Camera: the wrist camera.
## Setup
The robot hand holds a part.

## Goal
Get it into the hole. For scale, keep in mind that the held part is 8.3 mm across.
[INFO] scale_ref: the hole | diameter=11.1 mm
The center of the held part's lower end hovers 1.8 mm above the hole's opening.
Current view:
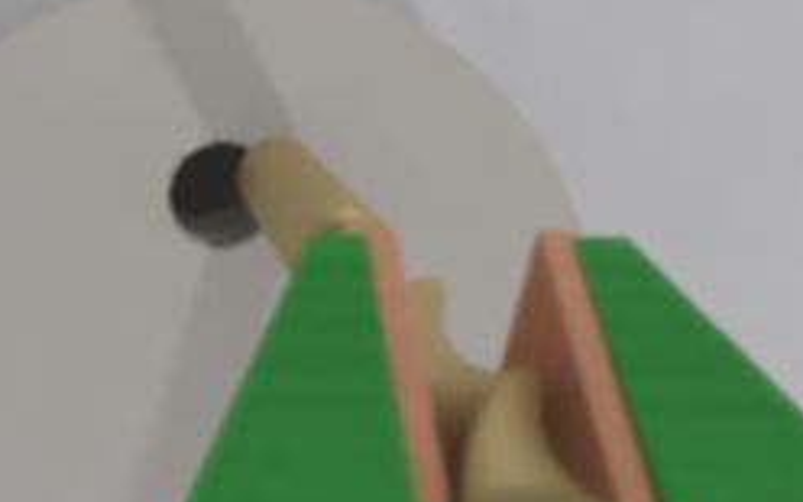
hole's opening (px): (221, 195)
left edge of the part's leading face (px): (245, 175)
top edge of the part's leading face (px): (278, 143)
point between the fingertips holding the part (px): (437, 347)
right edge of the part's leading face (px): (309, 175)
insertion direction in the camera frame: [0.00, -0.24, 0.97]
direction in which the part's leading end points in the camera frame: [0.01, -0.28, 0.96]
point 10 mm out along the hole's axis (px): (230, 208)
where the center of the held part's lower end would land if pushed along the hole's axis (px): (275, 173)
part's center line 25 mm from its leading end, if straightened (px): (314, 207)

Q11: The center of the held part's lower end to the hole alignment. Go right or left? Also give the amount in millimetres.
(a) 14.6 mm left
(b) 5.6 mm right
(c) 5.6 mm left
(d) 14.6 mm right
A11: c

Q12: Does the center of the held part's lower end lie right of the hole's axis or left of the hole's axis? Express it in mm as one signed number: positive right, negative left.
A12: 5.6

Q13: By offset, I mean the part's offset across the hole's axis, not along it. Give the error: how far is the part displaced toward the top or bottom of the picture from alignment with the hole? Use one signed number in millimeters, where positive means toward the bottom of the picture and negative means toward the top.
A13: -2.3 mm

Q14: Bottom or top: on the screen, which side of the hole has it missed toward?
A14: top

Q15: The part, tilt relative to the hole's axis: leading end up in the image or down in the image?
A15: up

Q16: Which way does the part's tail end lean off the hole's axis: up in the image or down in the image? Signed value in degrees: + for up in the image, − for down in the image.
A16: -2
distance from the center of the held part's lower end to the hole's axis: 6.1 mm
